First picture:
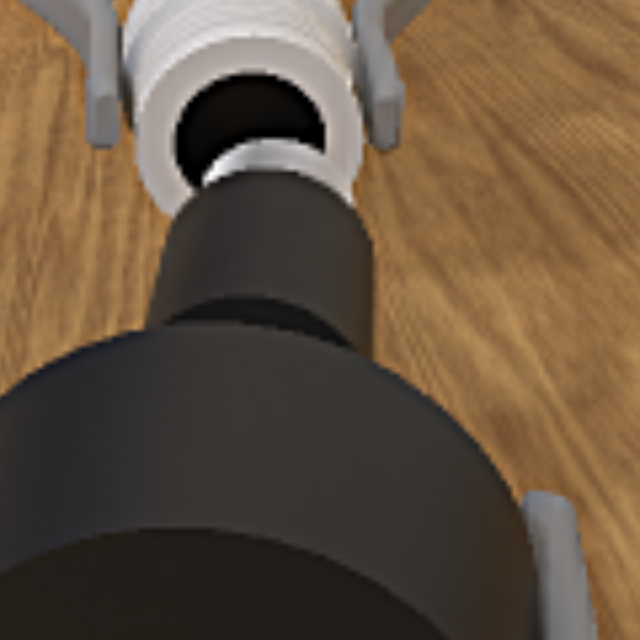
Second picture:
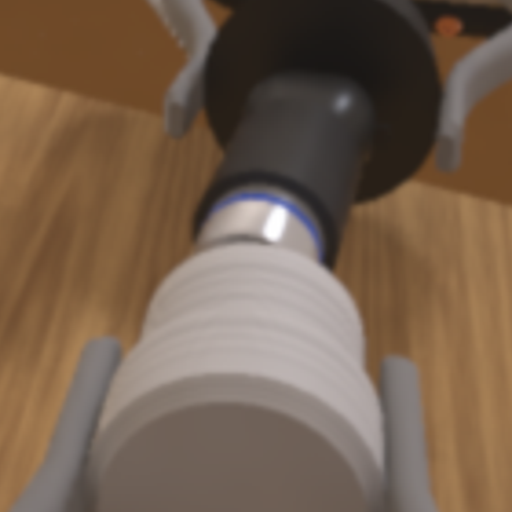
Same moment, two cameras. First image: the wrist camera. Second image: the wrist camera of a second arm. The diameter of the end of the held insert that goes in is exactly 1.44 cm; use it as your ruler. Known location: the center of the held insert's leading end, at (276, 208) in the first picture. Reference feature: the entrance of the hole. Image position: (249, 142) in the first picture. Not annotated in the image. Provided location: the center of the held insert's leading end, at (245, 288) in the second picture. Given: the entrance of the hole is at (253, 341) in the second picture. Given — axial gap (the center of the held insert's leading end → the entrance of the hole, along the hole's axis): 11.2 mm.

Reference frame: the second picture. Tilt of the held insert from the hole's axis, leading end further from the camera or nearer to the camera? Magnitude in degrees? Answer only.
2° further

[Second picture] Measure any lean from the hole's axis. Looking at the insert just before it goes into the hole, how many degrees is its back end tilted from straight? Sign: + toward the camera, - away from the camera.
+2°

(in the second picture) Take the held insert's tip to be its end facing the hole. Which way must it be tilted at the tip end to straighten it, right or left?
right

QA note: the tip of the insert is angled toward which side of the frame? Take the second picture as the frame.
Left

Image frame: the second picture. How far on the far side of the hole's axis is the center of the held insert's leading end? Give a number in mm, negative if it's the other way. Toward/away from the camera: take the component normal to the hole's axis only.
1.2

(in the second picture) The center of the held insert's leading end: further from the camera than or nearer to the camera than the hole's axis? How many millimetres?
1.2 mm further
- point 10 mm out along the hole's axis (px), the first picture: (257, 190)
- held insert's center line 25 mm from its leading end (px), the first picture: (257, 356)
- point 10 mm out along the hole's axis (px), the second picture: (260, 287)
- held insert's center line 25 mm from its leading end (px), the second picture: (286, 182)
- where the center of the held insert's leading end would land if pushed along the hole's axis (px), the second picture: (236, 350)
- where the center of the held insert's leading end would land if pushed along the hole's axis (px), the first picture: (267, 153)

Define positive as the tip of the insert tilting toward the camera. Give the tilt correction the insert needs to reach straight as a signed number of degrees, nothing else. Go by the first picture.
3

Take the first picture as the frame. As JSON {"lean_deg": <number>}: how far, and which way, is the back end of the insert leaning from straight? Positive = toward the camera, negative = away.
{"lean_deg": 3}

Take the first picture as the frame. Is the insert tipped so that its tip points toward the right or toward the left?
Its tip points toward the right.

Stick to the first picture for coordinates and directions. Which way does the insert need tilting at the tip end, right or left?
Left

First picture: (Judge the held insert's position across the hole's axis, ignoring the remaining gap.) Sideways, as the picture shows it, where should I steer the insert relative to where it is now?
Further left

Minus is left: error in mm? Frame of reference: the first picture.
1.5 mm
